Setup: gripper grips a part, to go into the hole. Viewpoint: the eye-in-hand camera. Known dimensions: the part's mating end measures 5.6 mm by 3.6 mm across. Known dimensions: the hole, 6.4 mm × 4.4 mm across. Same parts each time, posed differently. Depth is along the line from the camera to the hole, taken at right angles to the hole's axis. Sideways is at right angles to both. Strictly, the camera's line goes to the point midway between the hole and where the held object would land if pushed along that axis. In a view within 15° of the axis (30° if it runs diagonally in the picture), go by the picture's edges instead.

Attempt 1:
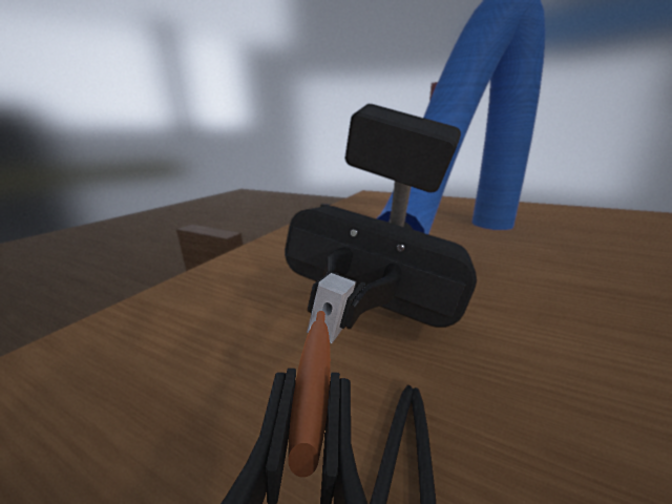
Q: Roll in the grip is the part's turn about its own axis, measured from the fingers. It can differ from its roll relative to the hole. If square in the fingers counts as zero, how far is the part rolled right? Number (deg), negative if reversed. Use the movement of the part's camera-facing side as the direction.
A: 0.0
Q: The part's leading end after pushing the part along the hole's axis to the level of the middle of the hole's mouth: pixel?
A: (327, 309)
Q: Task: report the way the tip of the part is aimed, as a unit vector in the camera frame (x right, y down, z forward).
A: [0.02, -0.33, 0.94]

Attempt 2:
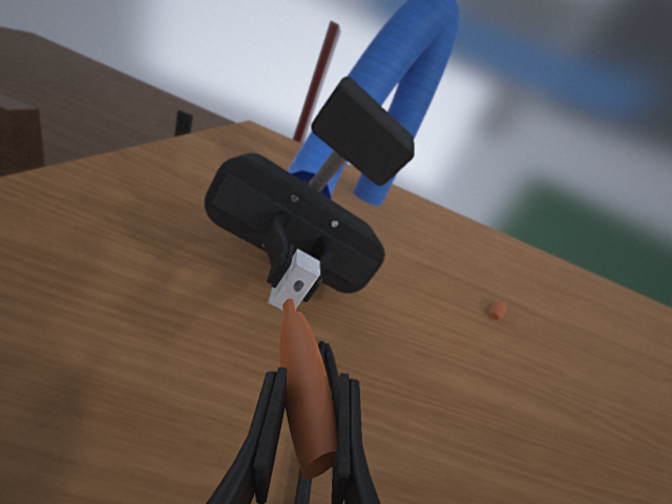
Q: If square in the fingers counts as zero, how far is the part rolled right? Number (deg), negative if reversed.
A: 32.4
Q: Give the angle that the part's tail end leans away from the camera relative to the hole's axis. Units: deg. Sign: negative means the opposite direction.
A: 5.3
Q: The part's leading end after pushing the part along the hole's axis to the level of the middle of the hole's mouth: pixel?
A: (291, 281)
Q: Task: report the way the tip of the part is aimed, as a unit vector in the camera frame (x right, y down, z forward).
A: [-0.27, -0.48, 0.83]

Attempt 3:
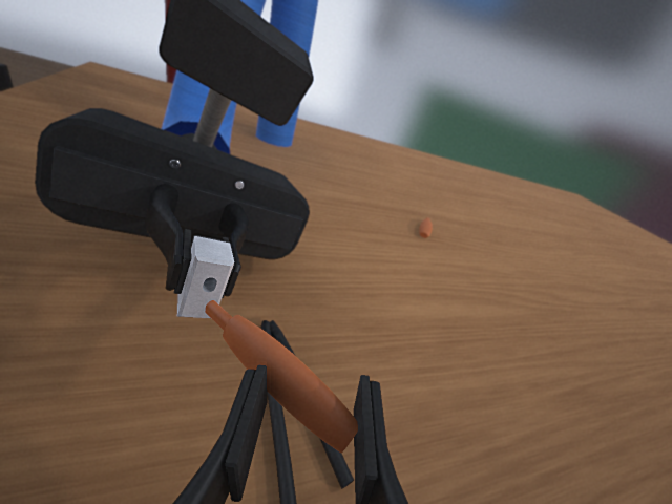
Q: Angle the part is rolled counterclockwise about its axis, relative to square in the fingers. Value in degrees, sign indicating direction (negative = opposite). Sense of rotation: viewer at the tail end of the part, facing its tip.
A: -25.4
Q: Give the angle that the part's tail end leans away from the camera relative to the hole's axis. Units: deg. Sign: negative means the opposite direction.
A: 13.8
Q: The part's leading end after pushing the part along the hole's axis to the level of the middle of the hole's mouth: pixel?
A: (208, 288)
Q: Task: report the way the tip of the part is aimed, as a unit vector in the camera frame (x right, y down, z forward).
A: [-0.78, -0.54, 0.32]

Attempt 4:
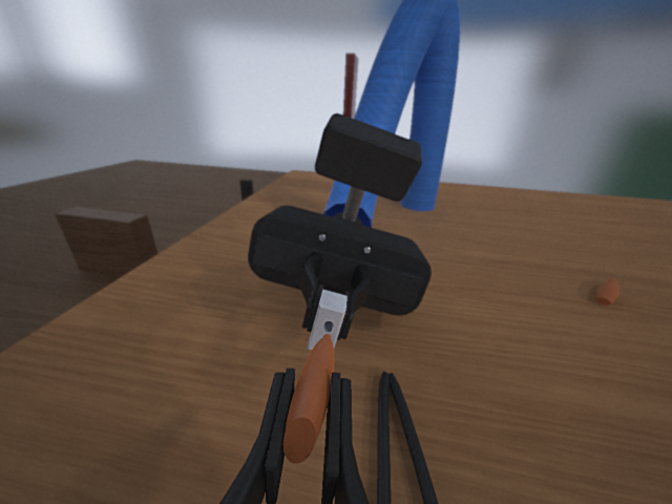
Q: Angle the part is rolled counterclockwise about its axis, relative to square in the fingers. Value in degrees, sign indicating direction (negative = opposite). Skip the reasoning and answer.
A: -9.7
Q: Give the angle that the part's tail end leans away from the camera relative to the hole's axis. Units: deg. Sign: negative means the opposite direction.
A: -14.5
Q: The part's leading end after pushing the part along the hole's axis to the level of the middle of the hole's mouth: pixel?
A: (329, 321)
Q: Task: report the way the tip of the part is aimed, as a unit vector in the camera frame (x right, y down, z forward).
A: [0.07, -0.07, 1.00]

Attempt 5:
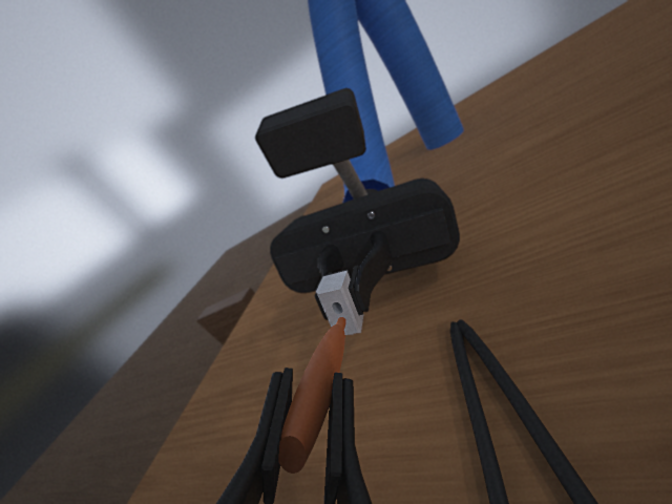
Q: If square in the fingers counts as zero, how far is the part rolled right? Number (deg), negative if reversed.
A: 0.9
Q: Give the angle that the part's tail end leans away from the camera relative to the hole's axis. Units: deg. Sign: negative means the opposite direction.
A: -6.5
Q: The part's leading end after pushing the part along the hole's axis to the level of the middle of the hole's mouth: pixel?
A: (345, 307)
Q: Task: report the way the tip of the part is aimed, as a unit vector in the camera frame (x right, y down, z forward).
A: [0.21, -0.27, 0.94]
